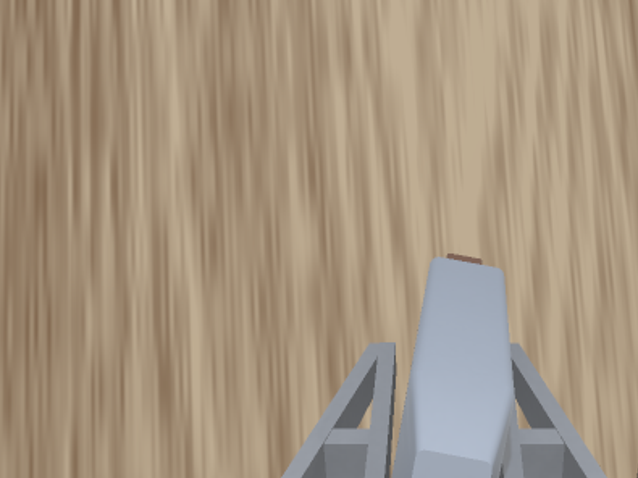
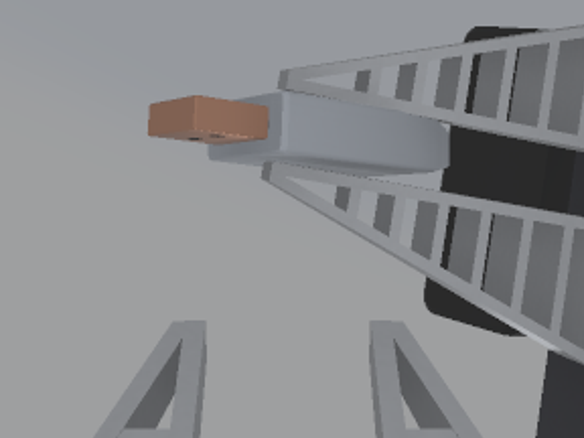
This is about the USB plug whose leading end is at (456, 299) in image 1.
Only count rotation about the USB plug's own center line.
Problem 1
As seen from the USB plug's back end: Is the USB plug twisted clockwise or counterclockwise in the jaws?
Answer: clockwise
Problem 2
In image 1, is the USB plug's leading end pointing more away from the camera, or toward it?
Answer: away
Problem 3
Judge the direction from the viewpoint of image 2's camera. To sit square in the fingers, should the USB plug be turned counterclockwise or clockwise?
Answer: clockwise
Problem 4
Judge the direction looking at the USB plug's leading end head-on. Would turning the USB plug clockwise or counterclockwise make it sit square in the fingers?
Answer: clockwise
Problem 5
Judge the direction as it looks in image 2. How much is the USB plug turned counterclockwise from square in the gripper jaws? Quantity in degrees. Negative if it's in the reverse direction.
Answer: 10
